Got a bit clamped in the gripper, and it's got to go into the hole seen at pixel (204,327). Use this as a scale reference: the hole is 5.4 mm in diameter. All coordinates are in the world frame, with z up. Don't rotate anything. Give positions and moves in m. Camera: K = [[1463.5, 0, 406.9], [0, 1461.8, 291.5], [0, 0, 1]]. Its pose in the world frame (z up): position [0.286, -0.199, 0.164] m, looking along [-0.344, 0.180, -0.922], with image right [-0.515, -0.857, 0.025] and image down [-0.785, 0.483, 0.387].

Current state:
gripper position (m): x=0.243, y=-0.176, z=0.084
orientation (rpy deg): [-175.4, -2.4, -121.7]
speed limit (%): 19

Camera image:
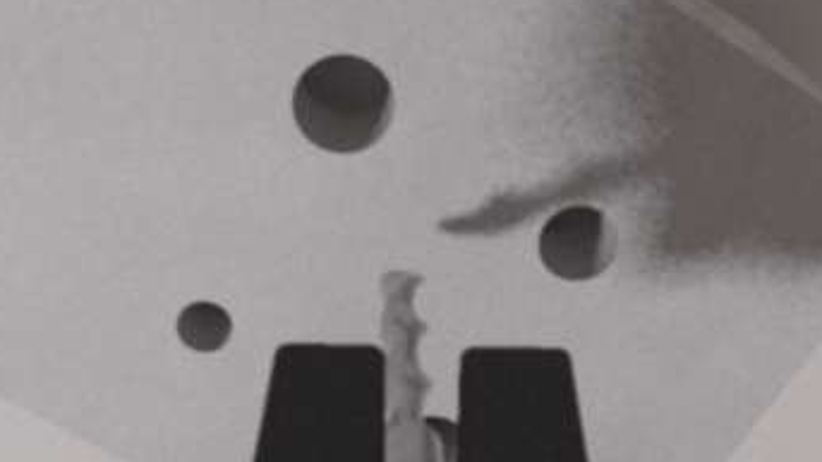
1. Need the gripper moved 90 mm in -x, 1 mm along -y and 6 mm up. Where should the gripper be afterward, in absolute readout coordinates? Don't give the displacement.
x=0.153, y=-0.177, z=0.090
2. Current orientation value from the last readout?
[-175.4, -2.4, -121.7]
